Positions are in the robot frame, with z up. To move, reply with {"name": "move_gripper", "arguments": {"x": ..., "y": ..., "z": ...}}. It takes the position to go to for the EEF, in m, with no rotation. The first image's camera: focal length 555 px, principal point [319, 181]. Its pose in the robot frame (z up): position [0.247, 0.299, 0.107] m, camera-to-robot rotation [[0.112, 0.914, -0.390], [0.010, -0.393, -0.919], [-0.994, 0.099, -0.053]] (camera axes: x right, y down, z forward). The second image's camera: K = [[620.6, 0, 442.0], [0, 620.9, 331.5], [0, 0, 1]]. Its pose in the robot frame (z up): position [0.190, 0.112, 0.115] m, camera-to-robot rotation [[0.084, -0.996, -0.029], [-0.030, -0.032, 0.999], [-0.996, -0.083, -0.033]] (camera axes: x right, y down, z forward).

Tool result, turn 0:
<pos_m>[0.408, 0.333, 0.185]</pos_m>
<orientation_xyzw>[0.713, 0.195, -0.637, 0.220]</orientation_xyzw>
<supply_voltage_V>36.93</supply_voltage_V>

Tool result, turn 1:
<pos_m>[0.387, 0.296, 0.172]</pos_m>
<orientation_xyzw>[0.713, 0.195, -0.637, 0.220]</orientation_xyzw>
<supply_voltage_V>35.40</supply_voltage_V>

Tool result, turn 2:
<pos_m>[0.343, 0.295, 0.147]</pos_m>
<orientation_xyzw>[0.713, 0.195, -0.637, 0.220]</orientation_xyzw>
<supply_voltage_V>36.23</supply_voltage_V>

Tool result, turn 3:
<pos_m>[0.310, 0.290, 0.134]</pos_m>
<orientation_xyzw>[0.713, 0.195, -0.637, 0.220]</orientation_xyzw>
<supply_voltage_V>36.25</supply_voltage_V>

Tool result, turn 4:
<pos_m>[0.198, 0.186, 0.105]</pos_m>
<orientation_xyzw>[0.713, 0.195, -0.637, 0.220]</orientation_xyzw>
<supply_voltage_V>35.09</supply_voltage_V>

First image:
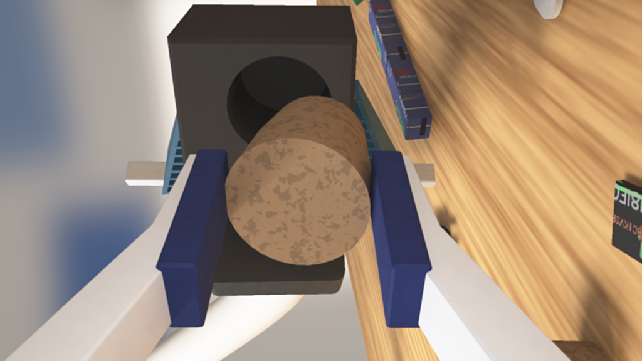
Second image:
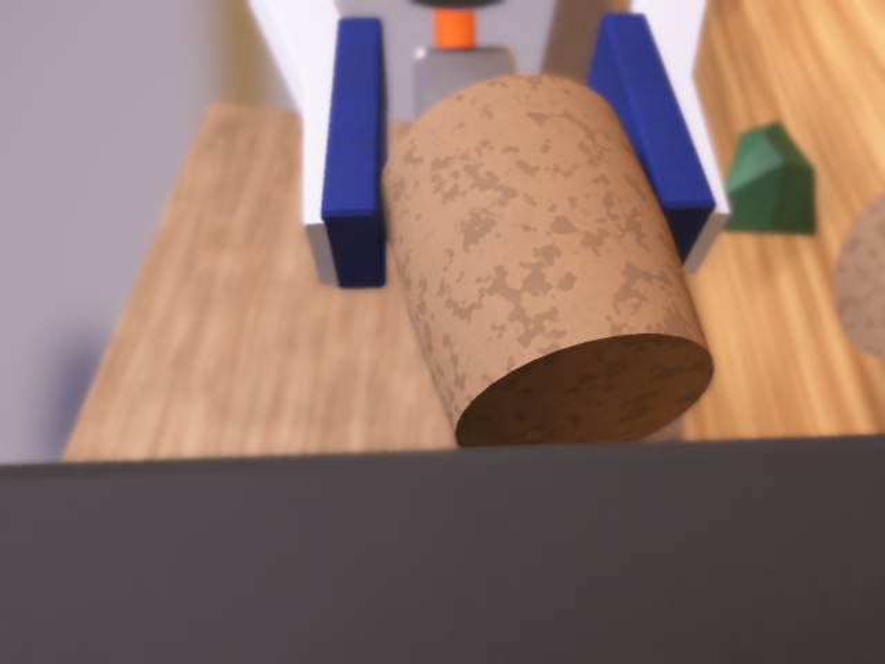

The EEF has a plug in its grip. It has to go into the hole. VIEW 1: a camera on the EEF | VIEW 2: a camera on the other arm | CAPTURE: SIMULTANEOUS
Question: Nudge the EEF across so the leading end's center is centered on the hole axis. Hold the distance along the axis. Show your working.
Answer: Now at [0.198, 0.186, 0.105]
Move by [-0.003, 0.002, 0.010]
x: 0.198 - 0.003 = 0.195
y: 0.186 + 0.002 = 0.188
z: 0.105 + 0.010 = 0.115
=> {"name": "move_gripper", "arguments": {"x": 0.195, "y": 0.188, "z": 0.115}}
